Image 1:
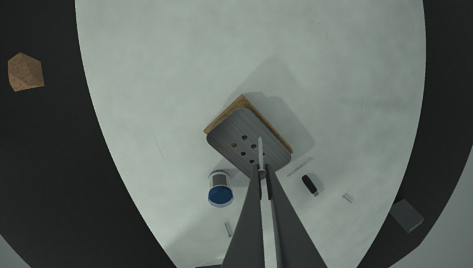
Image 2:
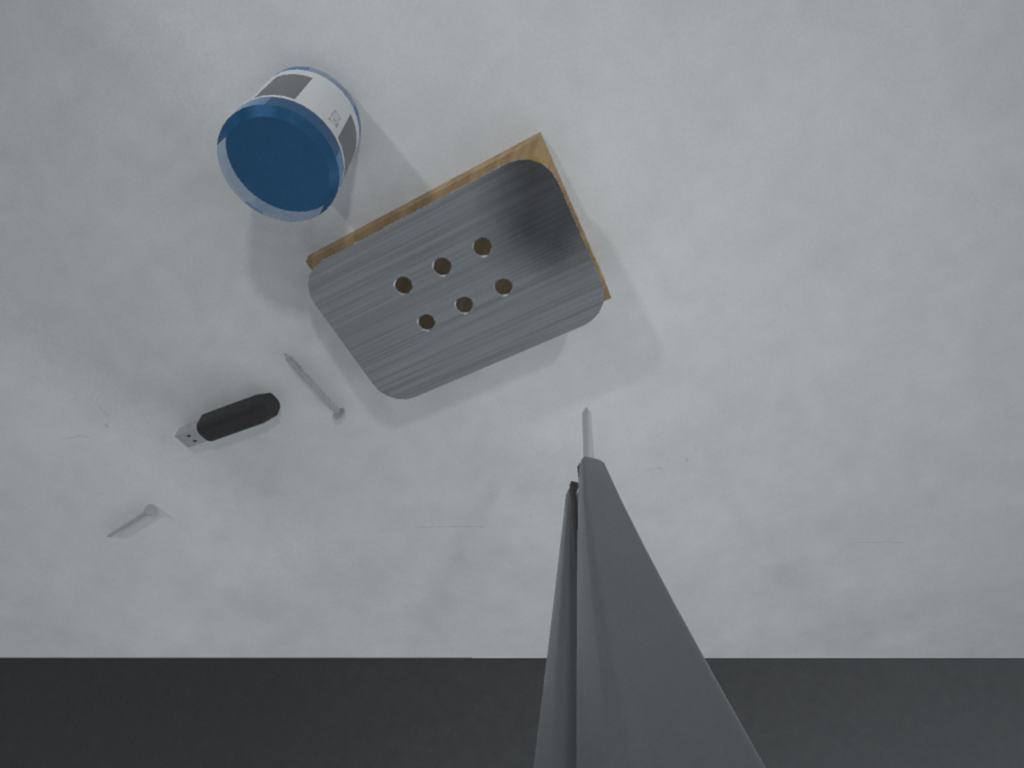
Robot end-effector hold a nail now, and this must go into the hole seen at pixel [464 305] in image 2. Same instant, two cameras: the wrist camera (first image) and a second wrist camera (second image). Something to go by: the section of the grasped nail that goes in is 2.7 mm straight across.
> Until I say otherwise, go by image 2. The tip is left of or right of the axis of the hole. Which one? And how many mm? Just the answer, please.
37.5 mm right
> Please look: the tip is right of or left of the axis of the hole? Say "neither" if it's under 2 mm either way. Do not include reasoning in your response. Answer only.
right
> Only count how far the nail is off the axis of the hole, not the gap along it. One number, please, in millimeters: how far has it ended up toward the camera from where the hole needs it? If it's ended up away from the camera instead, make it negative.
-10.9 mm
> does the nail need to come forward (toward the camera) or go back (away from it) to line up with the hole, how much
forward, 10.9 mm
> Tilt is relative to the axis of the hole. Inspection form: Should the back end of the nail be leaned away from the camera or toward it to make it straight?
The back end should be leaned 3.4° away from the camera.
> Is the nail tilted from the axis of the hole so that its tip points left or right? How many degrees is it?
4.0 degrees right
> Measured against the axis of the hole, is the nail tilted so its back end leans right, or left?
left
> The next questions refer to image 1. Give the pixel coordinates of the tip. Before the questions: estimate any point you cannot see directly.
(259, 136)
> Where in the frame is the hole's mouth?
(253, 146)
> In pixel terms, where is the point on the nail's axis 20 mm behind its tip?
(260, 153)
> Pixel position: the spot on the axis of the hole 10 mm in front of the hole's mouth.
(254, 152)
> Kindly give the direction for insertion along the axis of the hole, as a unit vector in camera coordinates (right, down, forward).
[0.03, -0.52, 0.85]
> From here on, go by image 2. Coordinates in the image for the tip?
(586, 407)
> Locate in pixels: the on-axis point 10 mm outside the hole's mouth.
(460, 317)
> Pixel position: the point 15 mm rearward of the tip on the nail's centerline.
(587, 437)
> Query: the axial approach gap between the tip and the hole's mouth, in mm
42.0
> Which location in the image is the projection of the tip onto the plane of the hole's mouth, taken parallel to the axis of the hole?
(575, 338)
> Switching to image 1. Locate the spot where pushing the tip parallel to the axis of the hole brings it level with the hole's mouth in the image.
(256, 112)
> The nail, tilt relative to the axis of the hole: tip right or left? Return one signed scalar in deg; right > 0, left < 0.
2.9
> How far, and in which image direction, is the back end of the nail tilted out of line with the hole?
2.9° to the left
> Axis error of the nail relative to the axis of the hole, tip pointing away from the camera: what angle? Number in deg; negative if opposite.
-4.4
